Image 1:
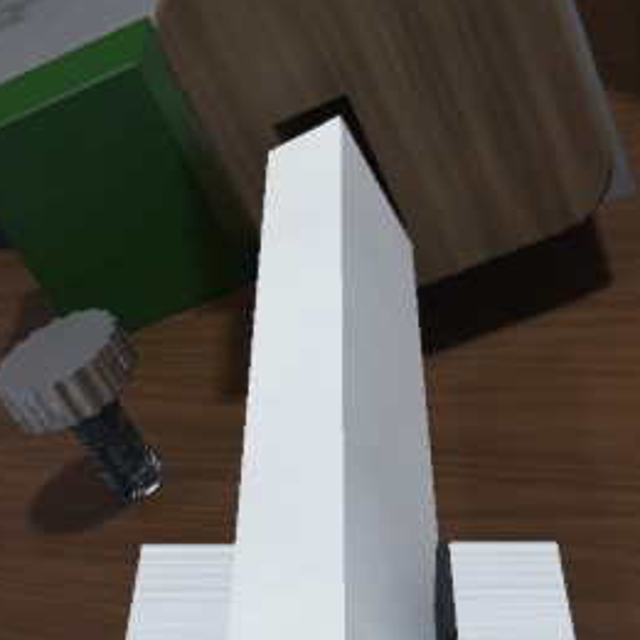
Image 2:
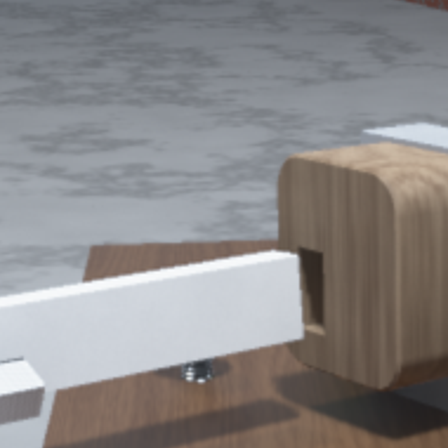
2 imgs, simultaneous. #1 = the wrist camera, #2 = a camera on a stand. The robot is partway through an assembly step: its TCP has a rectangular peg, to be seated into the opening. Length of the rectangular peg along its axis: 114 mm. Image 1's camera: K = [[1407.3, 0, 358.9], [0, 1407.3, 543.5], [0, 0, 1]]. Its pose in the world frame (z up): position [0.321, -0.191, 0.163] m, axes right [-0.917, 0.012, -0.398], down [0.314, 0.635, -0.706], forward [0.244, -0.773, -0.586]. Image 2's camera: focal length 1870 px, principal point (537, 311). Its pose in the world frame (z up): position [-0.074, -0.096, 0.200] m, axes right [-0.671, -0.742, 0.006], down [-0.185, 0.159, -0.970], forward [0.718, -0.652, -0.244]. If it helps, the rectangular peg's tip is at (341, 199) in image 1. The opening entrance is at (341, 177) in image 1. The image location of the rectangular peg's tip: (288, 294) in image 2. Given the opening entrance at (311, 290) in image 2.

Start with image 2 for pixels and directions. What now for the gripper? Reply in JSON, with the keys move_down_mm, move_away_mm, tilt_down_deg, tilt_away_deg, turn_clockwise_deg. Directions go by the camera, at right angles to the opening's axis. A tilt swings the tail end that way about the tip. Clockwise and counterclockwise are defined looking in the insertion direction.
{"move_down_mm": 0.1, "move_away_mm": 0.1, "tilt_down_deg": 0, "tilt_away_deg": 0, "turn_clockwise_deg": 4}

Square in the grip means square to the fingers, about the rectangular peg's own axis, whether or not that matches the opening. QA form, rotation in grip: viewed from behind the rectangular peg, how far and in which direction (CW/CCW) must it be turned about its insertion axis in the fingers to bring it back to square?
28° CW

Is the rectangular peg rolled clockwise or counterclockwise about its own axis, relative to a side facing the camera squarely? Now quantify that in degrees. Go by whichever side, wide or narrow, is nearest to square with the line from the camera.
12 degrees clockwise
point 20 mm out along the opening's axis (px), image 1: (341, 236)
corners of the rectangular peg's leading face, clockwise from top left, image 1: (268, 152), (340, 115), (411, 245), (343, 277)
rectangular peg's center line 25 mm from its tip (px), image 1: (342, 279)
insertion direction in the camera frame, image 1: [-0.01, -0.63, 0.77]
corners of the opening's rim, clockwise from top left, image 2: (297, 245), (323, 252), (324, 335), (299, 327)
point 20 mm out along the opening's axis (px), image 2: (253, 301)
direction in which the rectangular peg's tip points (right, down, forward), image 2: [0.74, -0.16, 0.65]
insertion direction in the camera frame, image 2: [0.74, -0.16, 0.65]
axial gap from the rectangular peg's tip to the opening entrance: 8 mm
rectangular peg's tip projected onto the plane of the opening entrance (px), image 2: (311, 290)
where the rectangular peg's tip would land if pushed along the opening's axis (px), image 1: (341, 176)
